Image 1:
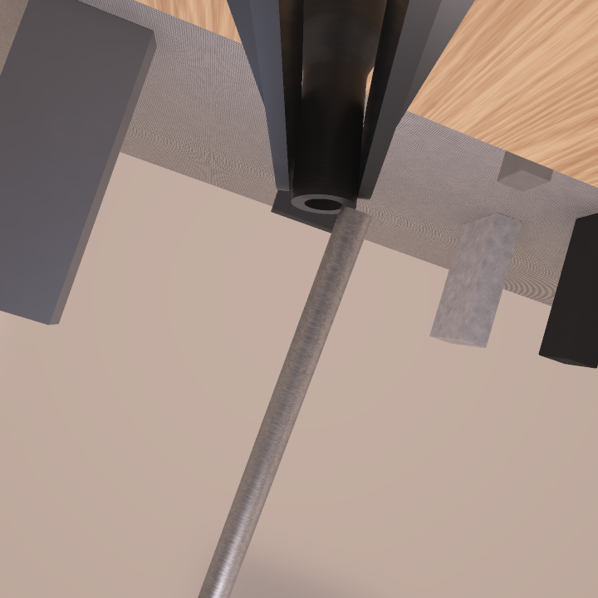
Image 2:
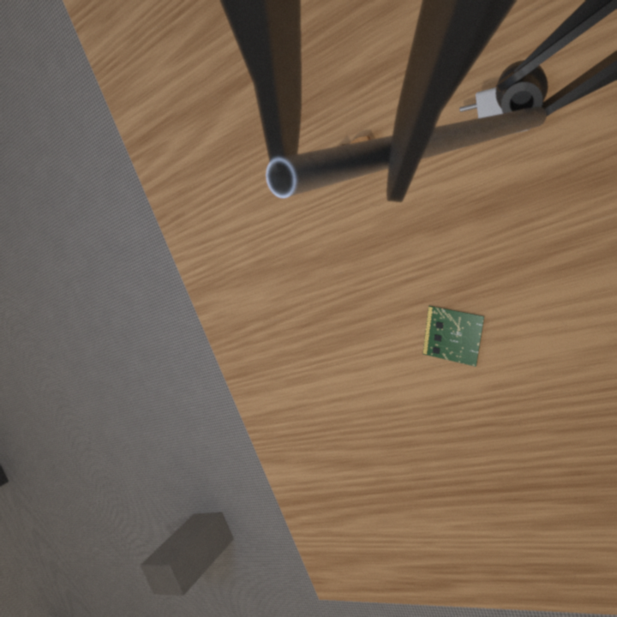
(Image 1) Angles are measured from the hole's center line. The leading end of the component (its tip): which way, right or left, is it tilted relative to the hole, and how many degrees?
Right, 16°

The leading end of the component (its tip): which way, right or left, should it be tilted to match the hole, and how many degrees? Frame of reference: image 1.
Left, 16°

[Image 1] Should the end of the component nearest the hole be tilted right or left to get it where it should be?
left

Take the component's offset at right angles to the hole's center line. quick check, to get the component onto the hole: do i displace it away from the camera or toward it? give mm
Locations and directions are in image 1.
away from the camera, 1.6 mm

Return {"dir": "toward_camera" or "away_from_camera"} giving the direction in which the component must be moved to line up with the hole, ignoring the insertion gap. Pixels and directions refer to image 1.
{"dir": "away_from_camera"}

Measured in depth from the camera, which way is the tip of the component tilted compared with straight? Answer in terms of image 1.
Toward the camera

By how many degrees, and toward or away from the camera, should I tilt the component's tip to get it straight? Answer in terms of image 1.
13 degrees, away from the camera.

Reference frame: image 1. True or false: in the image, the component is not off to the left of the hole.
True
